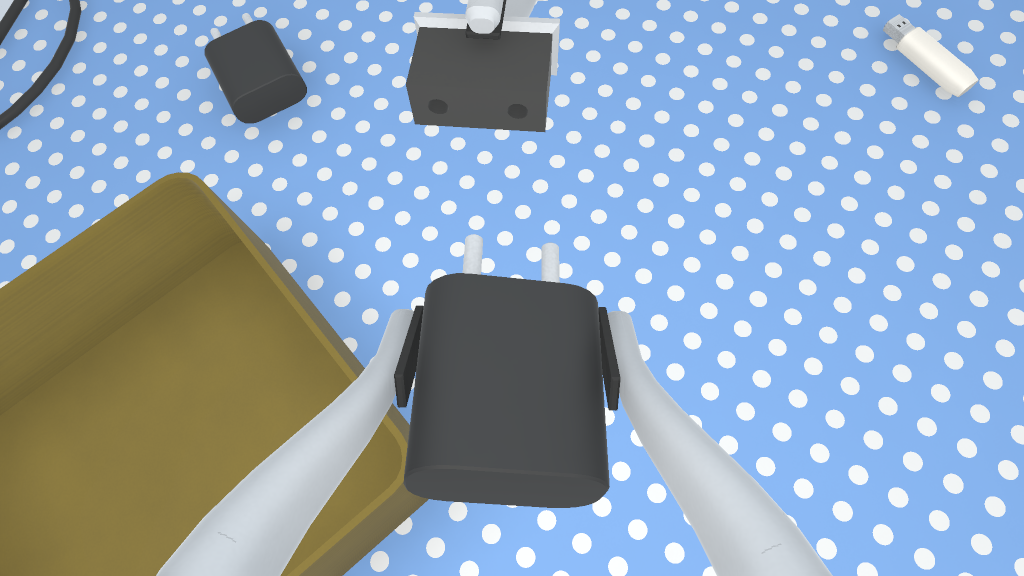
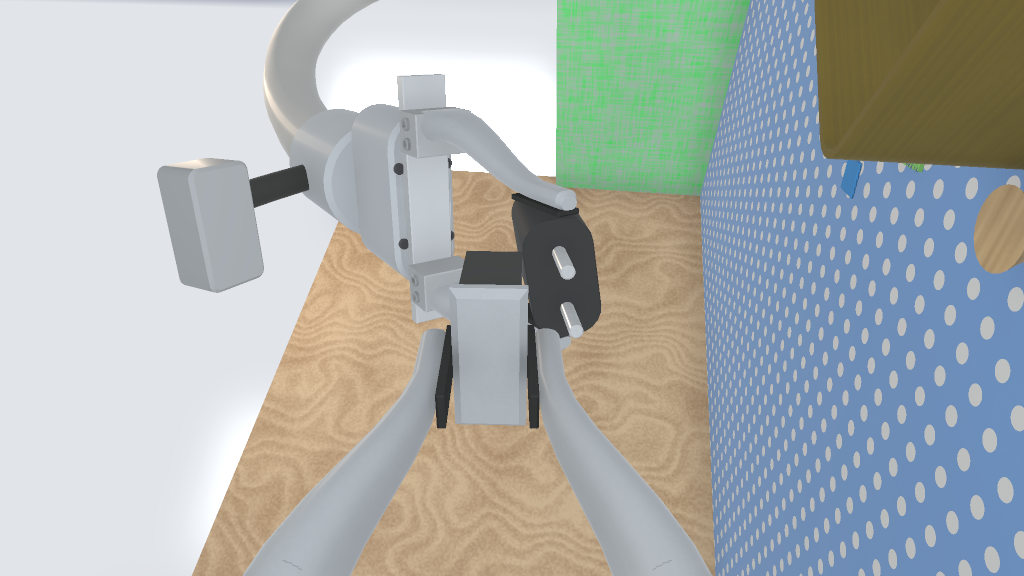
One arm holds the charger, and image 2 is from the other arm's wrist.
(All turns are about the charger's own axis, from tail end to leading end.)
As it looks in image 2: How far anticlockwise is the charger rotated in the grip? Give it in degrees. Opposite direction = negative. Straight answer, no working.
9
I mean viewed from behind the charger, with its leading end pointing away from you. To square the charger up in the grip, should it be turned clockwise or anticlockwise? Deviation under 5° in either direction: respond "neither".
anticlockwise
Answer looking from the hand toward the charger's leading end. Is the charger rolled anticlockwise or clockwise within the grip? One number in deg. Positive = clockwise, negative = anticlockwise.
9
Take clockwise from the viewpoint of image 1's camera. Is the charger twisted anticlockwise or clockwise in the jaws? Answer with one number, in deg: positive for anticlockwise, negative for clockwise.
-9
